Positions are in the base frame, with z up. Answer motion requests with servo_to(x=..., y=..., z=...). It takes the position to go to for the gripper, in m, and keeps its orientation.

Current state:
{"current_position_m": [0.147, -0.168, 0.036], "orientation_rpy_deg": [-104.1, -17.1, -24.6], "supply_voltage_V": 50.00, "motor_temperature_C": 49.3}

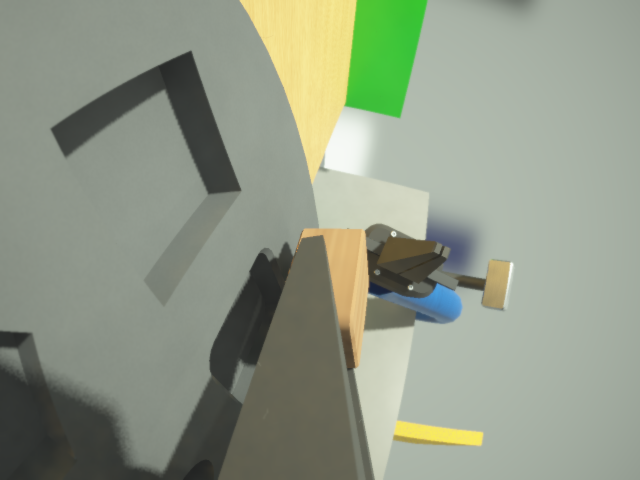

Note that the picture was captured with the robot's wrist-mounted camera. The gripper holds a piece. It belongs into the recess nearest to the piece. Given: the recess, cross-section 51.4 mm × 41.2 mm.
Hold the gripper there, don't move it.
servo_to(x=0.147, y=-0.168, z=0.036)
